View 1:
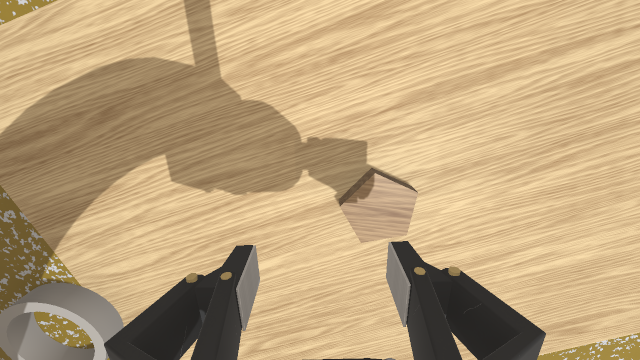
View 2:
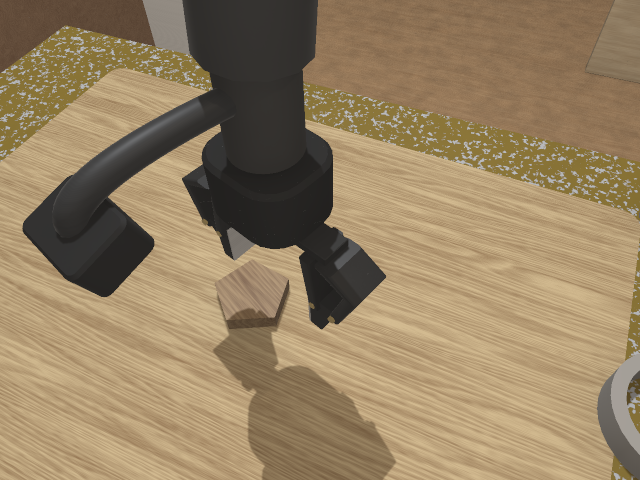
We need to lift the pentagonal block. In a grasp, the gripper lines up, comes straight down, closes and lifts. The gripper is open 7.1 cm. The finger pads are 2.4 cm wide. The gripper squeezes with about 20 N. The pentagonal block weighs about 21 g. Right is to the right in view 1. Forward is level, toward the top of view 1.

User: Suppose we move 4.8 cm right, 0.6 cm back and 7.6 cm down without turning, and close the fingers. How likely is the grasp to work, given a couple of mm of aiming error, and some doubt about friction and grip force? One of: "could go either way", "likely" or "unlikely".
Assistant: likely

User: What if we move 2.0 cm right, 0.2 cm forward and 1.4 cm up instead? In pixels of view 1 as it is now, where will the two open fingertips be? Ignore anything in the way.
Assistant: (292, 278) and (434, 274)

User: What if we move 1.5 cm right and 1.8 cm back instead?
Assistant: (286, 288) and (410, 285)

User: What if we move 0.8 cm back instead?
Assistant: (259, 275) and (385, 272)

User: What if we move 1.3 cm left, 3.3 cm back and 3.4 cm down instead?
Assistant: (253, 271) and (352, 269)

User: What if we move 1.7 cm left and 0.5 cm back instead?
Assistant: (229, 270) and (356, 267)

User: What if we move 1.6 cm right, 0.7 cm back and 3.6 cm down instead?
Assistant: (293, 238) and (396, 236)

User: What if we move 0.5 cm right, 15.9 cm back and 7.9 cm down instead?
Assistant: (291, 342) and (360, 340)

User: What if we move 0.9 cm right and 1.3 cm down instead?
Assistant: (278, 249) and (397, 246)
